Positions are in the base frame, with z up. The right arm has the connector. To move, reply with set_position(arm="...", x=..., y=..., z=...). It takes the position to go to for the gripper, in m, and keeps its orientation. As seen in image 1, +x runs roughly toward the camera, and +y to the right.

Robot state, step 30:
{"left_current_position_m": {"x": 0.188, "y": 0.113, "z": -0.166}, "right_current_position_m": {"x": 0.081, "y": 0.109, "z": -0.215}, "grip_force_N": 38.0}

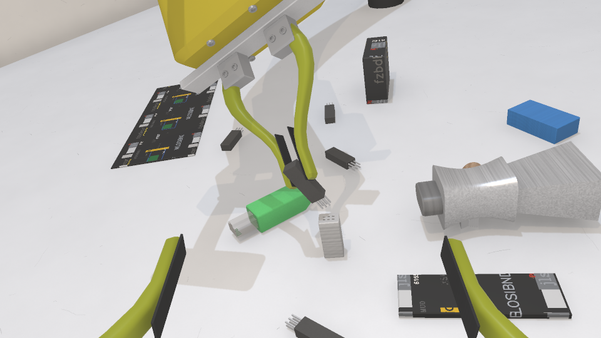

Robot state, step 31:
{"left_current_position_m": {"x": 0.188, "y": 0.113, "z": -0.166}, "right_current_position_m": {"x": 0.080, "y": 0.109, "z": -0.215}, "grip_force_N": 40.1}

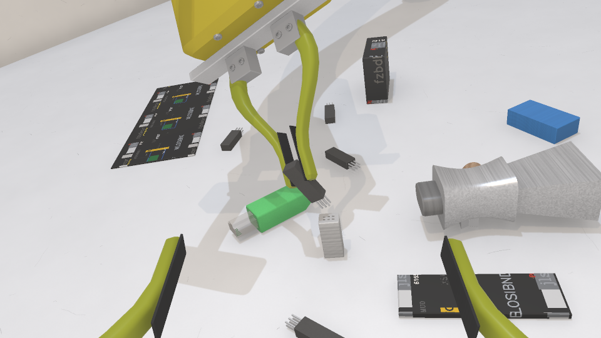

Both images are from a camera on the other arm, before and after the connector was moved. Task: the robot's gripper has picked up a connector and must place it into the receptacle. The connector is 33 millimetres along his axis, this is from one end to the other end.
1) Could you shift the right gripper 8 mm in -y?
set_position(arm="right", x=0.080, y=0.101, z=-0.215)
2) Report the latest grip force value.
40.1 N
